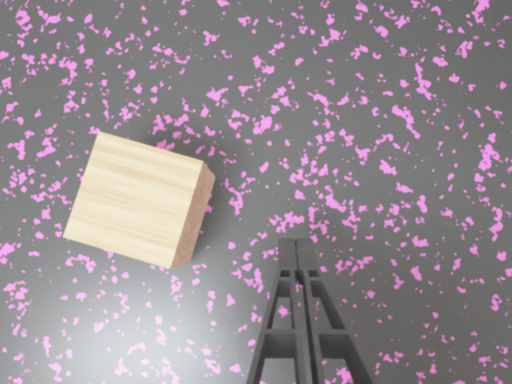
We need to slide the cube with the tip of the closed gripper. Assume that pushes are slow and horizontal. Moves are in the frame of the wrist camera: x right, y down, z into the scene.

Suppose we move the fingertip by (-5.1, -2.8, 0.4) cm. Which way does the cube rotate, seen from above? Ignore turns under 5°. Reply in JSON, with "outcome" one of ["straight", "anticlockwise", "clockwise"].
{"outcome": "anticlockwise"}

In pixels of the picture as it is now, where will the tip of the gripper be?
(165, 174)

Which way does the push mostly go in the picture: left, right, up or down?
left

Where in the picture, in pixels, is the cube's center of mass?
(148, 203)

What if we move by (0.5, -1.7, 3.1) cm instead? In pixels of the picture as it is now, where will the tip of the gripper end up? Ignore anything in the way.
(299, 200)
